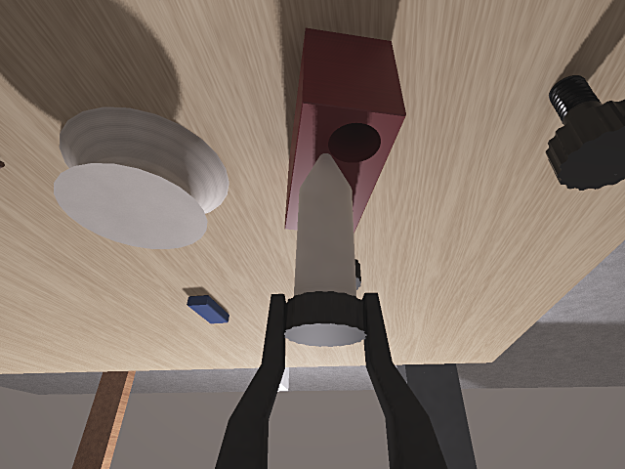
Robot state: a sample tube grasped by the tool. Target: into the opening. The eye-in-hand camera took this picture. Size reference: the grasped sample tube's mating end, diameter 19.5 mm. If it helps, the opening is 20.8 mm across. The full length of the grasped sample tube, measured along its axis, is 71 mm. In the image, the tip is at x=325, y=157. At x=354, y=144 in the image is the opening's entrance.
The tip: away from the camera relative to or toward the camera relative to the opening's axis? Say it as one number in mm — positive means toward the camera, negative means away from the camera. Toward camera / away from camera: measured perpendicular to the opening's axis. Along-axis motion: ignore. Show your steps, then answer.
Tip at x=325, y=157, opening at x=354, y=144
Gap along the axis ≈ 4.5 mm
Pushed straight in, it lands at x=325, y=149
Its miss has a component of 3.8 px away from the camera
Scale that way ≈ 1.88 px/mm
Offset = 3.8 / 1.88 = 2.0 mm
=> -2.0
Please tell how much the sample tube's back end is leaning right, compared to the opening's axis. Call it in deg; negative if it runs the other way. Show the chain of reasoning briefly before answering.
Tip at x=325, y=157
50 mm back along its center line: x=325, y=272
If it were straight, that would be at x=326, y=270
The difference has a component of 1.9 px left
At about 3.11 px/mm, that's 1.9 / 3.11 = 0.6 mm
Its back end leans asin(0.6 / 50) = 1° that way, so its tip points right
=> -1
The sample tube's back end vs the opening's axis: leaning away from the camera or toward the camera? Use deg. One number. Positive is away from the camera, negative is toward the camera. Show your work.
Tip at x=325, y=157
50 mm back along its center line: x=325, y=272
If it were straight, that would be at x=326, y=270
The difference has a component of 2.1 px away from the camera
At about 1.44 px/mm, that's 2.1 / 1.44 = 1.5 mm
Its back end leans asin(1.5 / 50) = 2° that way, so its tip points toward the camera
=> 2
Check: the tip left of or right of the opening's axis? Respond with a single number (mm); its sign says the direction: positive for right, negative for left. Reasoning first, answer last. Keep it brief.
Tip at x=325, y=157, opening at x=354, y=144
Gap along the axis ≈ 4.5 mm
Pushed straight in, it lands at x=325, y=149
Its miss has a component of 29.1 px left
Scale that way ≈ 2.51 px/mm
Offset = 29.1 / 2.51 = 11.6 mm
=> -11.6
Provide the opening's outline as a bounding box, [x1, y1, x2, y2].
[328, 122, 380, 162]
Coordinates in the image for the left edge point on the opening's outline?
x=328, y=145
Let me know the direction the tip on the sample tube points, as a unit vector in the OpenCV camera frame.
[0.02, -0.85, 0.52]
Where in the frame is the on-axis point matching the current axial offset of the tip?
x=354, y=152
